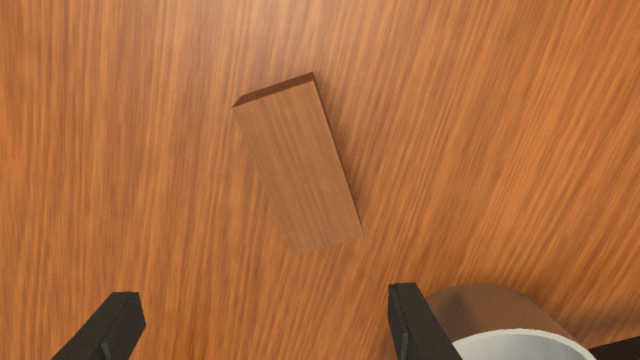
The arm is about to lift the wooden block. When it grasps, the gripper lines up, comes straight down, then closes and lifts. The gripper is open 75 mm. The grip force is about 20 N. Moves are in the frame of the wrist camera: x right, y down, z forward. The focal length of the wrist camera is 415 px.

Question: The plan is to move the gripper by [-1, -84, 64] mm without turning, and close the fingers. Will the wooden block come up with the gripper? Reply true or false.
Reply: false
